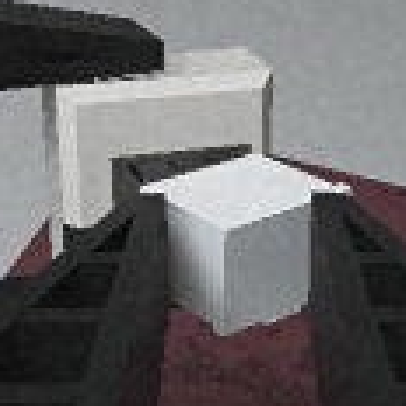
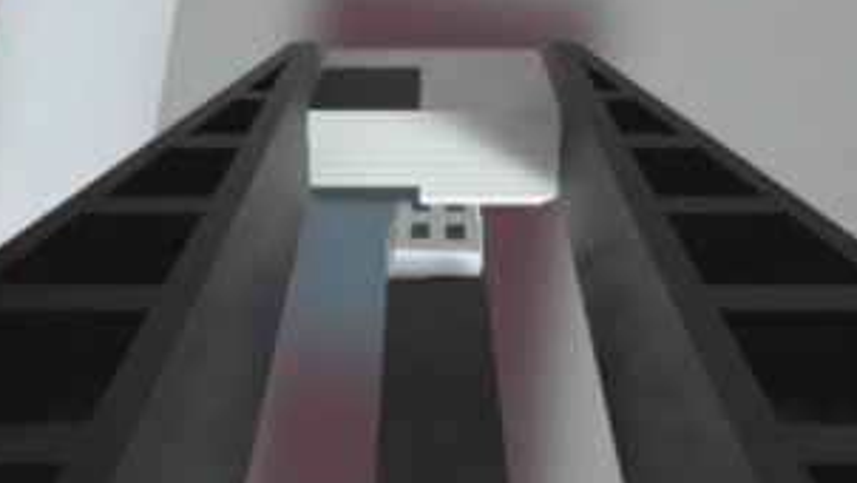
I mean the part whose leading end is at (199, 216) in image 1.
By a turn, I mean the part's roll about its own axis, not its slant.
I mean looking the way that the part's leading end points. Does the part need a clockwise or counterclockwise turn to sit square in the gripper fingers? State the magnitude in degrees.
Counterclockwise, 2 deg
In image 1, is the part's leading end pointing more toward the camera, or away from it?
Away
